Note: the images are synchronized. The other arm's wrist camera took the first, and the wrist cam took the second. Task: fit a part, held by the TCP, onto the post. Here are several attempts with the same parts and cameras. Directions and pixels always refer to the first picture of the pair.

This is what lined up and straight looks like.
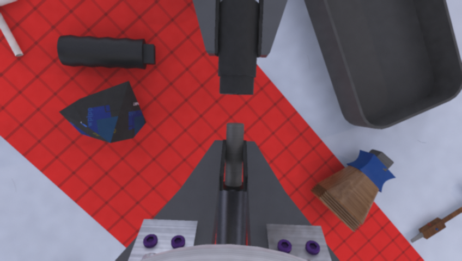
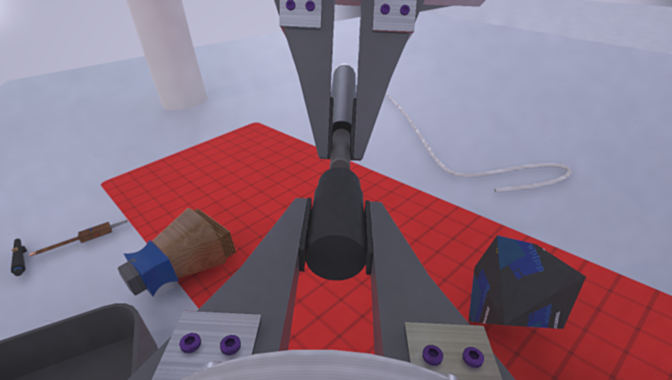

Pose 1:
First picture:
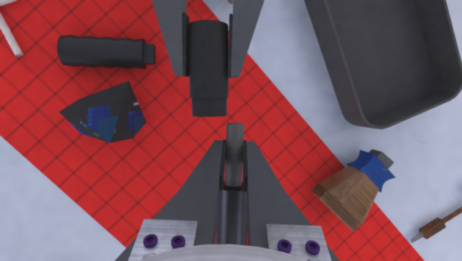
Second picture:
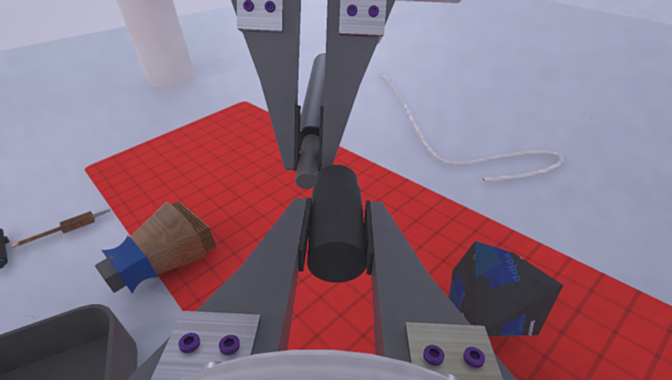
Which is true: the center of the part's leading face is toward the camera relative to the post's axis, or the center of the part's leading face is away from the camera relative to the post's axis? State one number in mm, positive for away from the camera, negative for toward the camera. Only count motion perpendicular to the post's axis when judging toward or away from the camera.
-2.6

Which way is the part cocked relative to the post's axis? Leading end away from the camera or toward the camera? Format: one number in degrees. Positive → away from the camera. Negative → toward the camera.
0
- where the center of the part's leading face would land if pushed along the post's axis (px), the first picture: (209, 122)

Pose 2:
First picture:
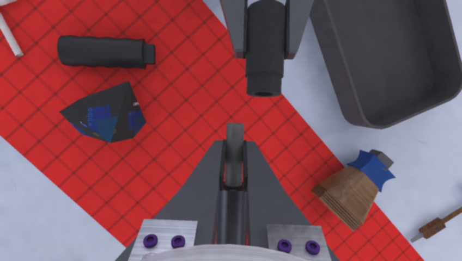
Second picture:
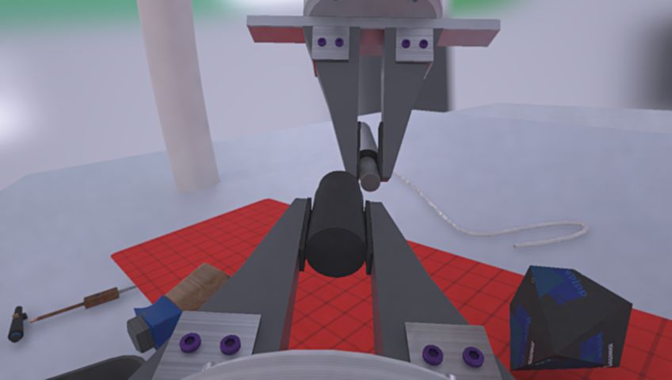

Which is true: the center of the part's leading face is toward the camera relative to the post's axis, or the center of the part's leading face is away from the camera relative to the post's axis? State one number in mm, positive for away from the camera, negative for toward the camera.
-0.6

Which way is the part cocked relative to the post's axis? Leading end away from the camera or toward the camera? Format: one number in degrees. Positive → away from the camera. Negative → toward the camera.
-10
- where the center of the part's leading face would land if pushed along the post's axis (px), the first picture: (262, 124)

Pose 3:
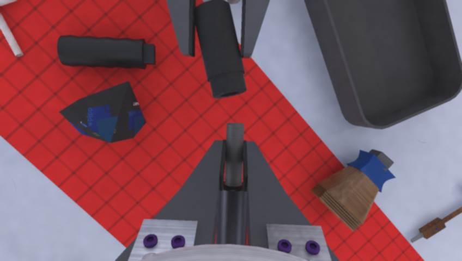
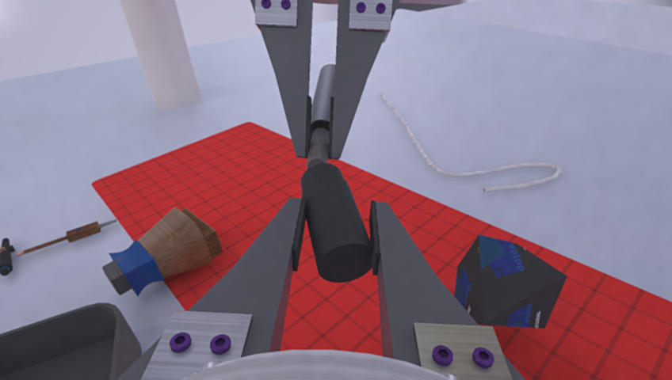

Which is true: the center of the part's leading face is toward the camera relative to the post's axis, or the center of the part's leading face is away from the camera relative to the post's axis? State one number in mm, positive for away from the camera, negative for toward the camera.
-2.0

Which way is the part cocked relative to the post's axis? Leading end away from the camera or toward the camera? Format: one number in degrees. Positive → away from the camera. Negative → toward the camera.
-8
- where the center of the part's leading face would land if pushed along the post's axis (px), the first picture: (229, 123)
